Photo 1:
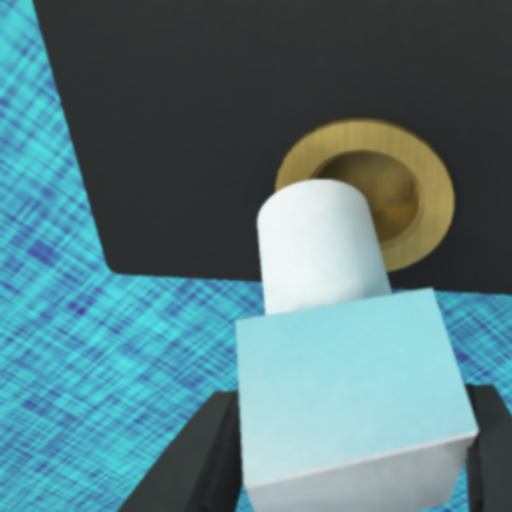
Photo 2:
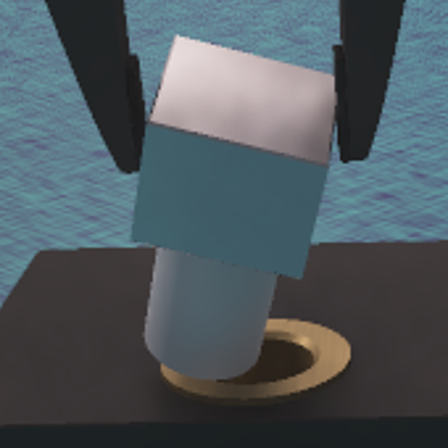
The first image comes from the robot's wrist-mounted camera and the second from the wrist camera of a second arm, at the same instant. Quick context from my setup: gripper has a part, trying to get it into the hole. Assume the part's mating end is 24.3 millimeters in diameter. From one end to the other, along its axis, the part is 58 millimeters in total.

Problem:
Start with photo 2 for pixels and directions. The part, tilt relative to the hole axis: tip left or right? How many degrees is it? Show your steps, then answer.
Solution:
Tip at (202, 340)
50 mm back along its center line: (242, 136)
If it were straight, that would be at (176, 101)
The difference has a component of 62.0 px right
At about 5.35 px/mm, that's 62.0 / 5.35 = 11.6 mm
Its back end leans asin(11.6 / 50) = 13° that way, so its tip points left
Answer: Left, 13°
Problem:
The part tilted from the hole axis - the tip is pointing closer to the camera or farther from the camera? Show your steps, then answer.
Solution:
If it were straight, the part would be seen about 66° from end-on
It's seen about 50° from end-on
Its back end leans 66 - 50 = 16° closer to the camera, so its tip points farther from the camera
Answer: Farther
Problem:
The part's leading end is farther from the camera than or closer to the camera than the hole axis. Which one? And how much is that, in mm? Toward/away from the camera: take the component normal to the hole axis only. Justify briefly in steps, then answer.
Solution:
Photo 2: tip at (202, 340), hole at (256, 356)
Photo 1: tip at (314, 219), hole at (364, 203)
Let g be the gap along the axis, d the offset away from photo 2's camera, and s the offset to the right in photo 2
s ≈ -10.8 mm
In photo 2 it looks 4.1 mm out along the axis: 0.91 g + 0.41 d + 0.01 s = 4.1
In photo 1 it looks 5.1 mm out along the axis: 0.54 g - 0.81 d - 0.23 s = 5.1
Solving: g = 4.7 mm, d = -0.1 mm
Answer: Closer, 0.1 mm
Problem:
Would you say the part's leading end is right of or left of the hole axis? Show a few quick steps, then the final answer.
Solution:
Tip at (202, 340), hole at (256, 356)
Gap along the axis ≈ 4.6 mm
Pushed straight in, it lands at (204, 361)
Its miss has a component of 51.3 px left
Scale that way ≈ 4.76 px/mm
Offset = 51.3 / 4.76 = 10.8 mm
Answer: Left
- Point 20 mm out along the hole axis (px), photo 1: (355, 258)
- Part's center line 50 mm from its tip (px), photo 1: (355, 444)
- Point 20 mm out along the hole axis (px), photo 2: (247, 267)
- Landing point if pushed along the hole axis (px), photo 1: (318, 207)
